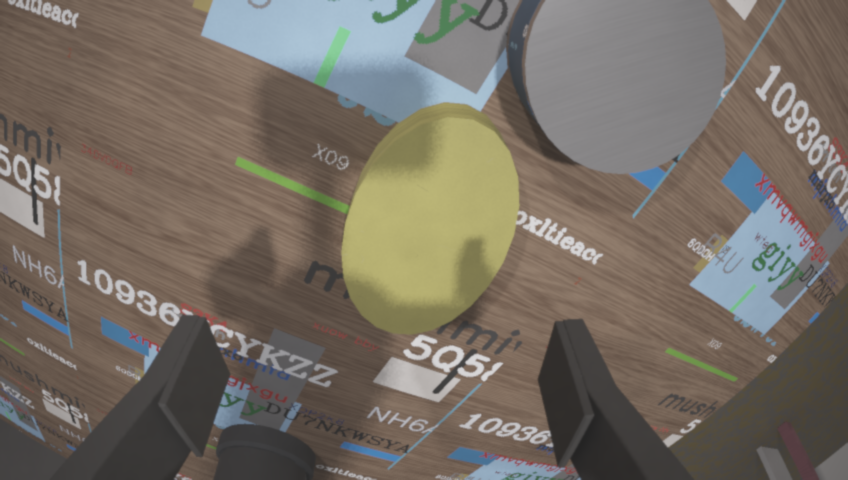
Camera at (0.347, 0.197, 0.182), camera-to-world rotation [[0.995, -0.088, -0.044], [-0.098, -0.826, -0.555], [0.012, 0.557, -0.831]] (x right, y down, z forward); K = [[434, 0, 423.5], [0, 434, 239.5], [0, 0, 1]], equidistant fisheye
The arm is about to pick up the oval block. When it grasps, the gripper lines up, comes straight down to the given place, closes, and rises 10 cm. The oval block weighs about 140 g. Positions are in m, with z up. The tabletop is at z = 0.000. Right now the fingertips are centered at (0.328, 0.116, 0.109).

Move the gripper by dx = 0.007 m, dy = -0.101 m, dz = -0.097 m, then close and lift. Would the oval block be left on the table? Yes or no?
Yes

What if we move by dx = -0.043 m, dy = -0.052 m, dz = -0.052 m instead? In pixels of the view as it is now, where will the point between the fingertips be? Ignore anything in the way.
(307, 347)

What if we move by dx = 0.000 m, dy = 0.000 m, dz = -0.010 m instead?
(379, 325)

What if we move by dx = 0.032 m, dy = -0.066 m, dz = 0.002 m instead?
(498, 467)

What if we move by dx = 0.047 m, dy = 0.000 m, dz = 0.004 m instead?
(564, 348)
